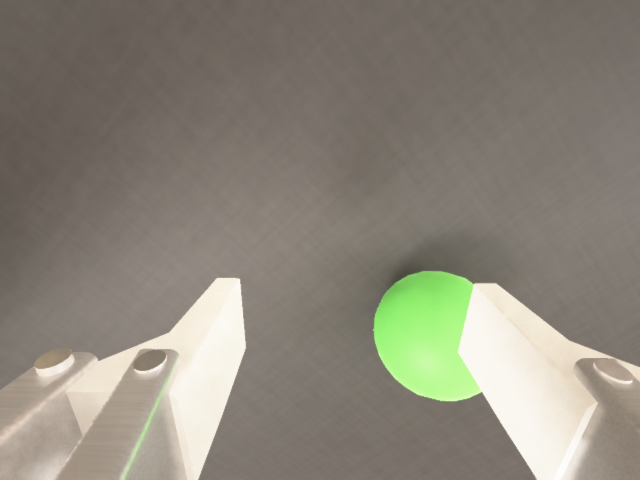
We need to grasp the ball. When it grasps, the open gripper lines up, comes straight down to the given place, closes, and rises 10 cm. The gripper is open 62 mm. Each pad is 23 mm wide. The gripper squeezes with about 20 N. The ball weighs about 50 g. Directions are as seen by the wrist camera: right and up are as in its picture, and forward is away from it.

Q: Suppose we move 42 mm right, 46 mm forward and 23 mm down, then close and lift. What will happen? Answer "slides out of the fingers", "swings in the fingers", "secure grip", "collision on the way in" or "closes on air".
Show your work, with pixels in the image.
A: Open fingertips: [367, 342] and [510, 345]
Their height above the table: 33 mm
Way in: clear.
The fingers overlap it by 21 mm from their tips.
Width at the pads: 52 mm
Once gripped, the pads press on it about 10° from head-on.
Weight: about 50 g
Center of mass: [435, 331], 2 mm horizontally from the middle of where it's gripped
The pads can hold that.
Answer: secure grip

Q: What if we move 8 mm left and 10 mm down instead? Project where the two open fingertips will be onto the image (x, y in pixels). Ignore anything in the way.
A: [213, 351] and [436, 356]

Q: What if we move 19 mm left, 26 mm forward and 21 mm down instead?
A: [210, 355] and [379, 358]
